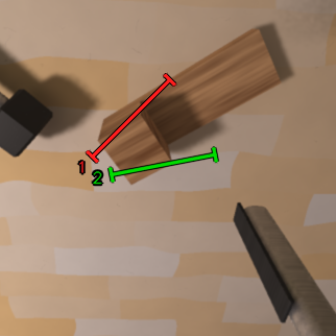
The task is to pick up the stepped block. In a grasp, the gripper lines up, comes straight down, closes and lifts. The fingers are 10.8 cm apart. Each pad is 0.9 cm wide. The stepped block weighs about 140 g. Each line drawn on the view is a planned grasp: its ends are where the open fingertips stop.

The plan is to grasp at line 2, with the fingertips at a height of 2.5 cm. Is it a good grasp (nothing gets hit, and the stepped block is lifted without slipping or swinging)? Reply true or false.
false
